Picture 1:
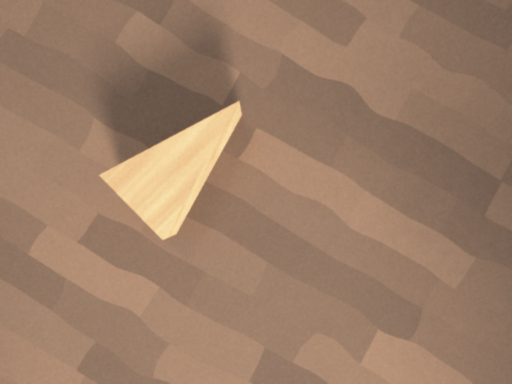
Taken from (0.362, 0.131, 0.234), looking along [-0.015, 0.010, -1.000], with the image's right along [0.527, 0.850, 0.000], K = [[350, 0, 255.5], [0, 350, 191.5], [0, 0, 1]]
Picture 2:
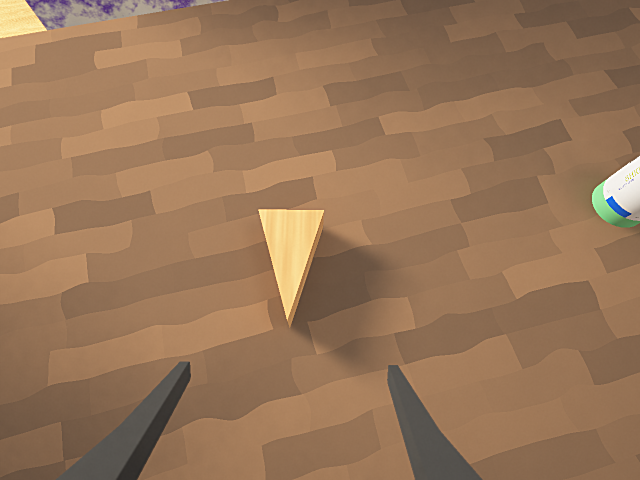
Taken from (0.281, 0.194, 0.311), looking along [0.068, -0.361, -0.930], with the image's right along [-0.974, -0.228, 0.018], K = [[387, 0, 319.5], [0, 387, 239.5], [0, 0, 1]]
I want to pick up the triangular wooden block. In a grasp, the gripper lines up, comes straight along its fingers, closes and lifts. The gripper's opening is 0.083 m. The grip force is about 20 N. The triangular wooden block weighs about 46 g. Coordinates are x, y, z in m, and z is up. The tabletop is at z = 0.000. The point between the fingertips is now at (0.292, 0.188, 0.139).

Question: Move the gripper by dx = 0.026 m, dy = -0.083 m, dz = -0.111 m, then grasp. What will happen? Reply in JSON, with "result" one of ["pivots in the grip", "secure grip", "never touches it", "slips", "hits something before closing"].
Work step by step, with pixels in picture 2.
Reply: Open fingertips: (238, 258) and (346, 261)
Their height above the table: 0.028 m
Way in: clear.
The fingers overlap it by 0.011 m from their tips.
Width at the pads: 0.029 m
Once gripped, the pads press on it about 15° from head-on.
Weight: about 46 g
Center of mass: (291, 251)
The pads can hold that.
Answer: {"result": "secure grip"}

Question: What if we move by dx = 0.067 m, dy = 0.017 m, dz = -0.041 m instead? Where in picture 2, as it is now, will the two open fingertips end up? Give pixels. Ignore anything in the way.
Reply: (77, 377) and (239, 379)

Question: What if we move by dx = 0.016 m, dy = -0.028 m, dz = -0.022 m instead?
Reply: (192, 306) and (358, 309)
